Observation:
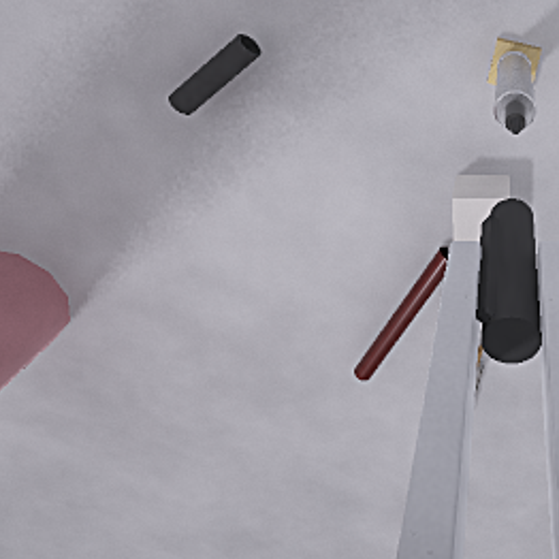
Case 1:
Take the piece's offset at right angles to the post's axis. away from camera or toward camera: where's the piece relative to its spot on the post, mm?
away from camera, 11.4 mm

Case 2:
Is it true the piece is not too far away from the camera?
No

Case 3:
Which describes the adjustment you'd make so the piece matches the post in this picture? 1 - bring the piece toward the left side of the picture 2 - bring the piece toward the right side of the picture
2
